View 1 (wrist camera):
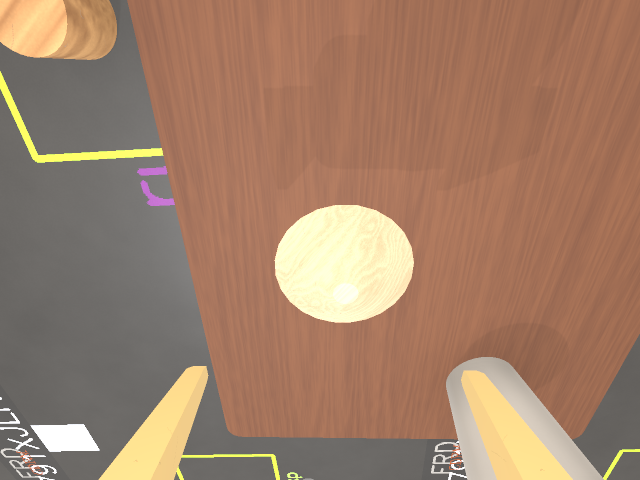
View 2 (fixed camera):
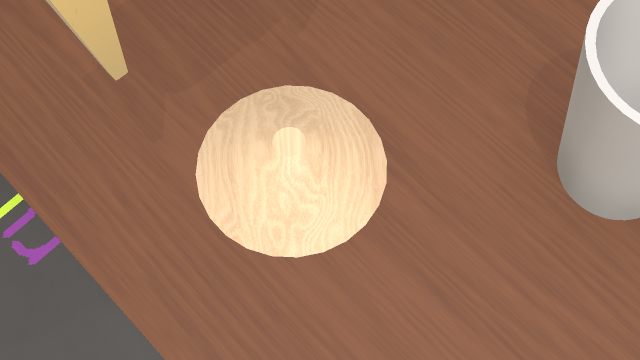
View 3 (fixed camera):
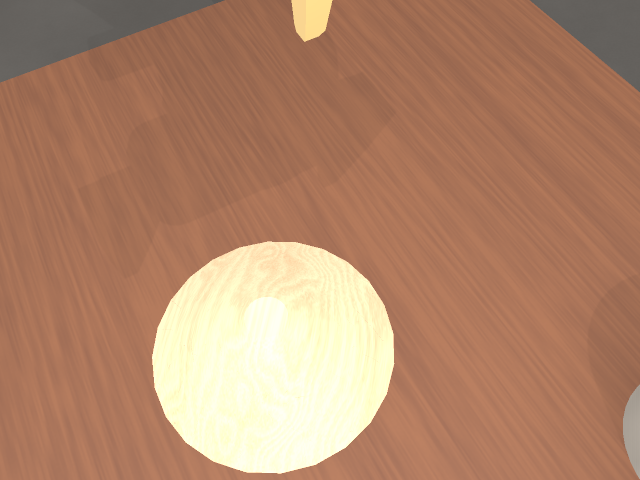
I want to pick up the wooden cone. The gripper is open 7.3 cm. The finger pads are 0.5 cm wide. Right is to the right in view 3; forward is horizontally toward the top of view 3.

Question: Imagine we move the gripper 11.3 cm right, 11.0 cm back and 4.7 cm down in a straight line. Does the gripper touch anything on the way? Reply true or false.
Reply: true
